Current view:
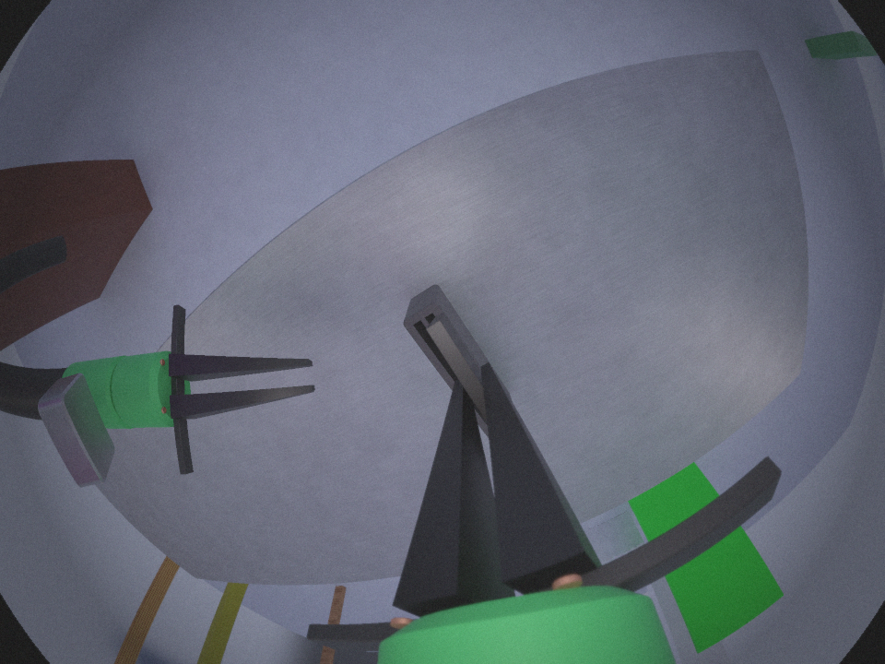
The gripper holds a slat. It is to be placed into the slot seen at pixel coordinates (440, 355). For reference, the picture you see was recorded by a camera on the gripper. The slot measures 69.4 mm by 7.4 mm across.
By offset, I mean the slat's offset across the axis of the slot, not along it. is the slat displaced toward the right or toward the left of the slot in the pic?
toward the right
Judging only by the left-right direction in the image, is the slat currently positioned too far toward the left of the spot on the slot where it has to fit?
No
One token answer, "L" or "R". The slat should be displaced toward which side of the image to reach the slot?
L
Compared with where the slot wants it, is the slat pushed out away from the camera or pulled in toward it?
Pulled in
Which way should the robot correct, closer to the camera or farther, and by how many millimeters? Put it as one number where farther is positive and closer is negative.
+17 mm
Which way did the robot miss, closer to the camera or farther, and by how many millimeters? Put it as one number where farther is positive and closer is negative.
-17 mm
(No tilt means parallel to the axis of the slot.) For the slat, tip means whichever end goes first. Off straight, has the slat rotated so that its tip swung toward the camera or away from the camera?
Away from the camera
